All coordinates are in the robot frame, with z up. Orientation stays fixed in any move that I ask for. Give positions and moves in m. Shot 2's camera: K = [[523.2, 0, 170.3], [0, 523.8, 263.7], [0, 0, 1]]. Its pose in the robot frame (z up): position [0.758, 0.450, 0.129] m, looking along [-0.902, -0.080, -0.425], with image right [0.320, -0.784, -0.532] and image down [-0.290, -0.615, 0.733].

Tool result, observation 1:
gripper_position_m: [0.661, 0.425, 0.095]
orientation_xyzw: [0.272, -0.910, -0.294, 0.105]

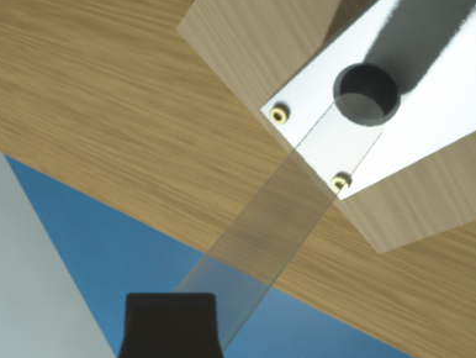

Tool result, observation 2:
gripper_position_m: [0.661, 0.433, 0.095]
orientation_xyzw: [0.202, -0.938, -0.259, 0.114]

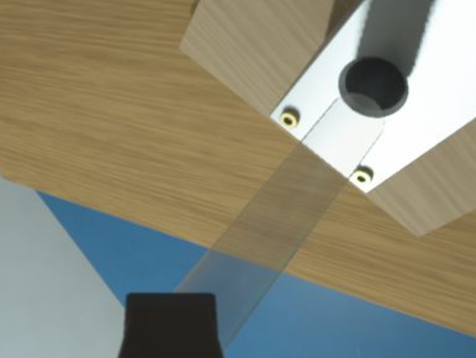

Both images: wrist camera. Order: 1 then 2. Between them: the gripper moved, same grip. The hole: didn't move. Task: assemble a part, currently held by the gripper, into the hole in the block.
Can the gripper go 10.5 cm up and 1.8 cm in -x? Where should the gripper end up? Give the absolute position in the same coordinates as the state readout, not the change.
[0.643, 0.433, 0.200]

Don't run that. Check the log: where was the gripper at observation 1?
[0.661, 0.425, 0.095]
